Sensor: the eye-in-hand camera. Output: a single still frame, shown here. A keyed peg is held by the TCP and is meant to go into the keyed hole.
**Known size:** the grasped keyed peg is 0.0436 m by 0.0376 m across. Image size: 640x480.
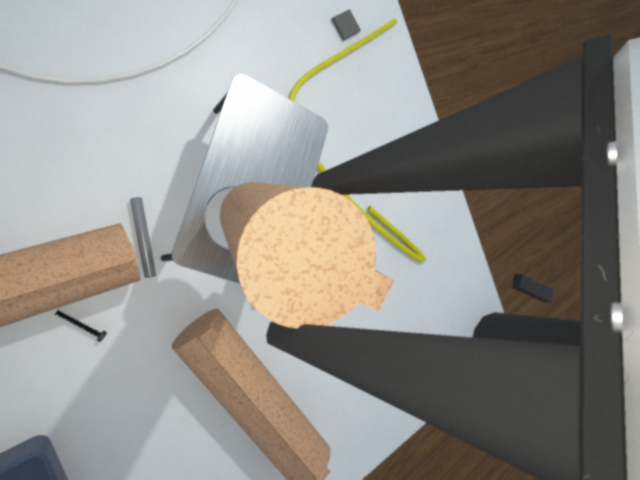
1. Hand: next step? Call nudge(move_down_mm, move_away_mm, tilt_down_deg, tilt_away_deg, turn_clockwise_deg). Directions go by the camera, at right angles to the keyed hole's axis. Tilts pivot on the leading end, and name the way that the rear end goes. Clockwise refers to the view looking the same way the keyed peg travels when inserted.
nudge(-1.3, -1.6, -6, 17, -6)
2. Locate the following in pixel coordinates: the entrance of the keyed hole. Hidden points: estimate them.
(237, 218)
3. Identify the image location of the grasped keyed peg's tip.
(254, 215)
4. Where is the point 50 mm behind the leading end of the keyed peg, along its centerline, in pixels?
(266, 225)
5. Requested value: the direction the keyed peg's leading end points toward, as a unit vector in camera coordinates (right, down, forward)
[-0.27, -0.13, 0.95]
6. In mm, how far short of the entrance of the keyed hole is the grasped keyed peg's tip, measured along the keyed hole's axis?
23.8 mm
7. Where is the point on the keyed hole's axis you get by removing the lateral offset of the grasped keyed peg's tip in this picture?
(250, 214)
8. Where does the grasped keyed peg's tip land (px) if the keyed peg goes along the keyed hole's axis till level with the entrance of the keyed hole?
(240, 219)
